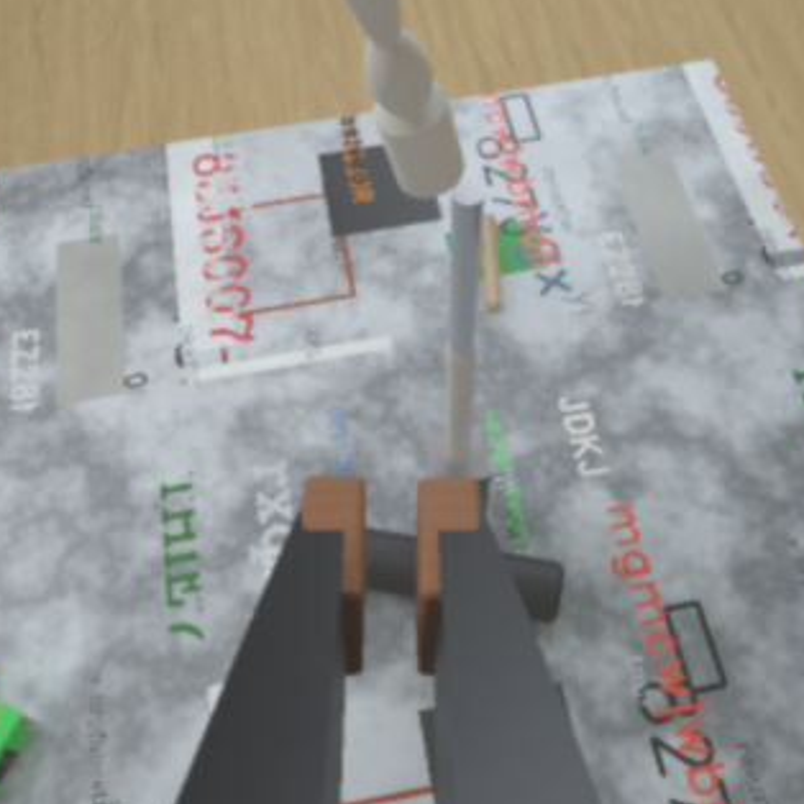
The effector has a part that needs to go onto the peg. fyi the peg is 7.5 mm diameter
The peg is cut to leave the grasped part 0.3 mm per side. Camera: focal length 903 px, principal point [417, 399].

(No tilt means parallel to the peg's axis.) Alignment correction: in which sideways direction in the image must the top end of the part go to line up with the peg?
Right
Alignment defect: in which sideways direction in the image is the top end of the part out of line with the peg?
Left
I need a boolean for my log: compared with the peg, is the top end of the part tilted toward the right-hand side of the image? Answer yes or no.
no
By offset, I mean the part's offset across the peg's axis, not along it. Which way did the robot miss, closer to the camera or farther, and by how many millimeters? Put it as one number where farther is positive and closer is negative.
+1.6 mm
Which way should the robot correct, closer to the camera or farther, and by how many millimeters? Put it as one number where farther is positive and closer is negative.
-1.6 mm
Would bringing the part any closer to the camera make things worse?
No
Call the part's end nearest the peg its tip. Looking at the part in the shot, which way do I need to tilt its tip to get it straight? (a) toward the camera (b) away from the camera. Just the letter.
a
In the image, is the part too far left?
Yes
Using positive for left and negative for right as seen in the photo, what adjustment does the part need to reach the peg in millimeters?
-8.1 mm
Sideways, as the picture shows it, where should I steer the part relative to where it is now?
Further right
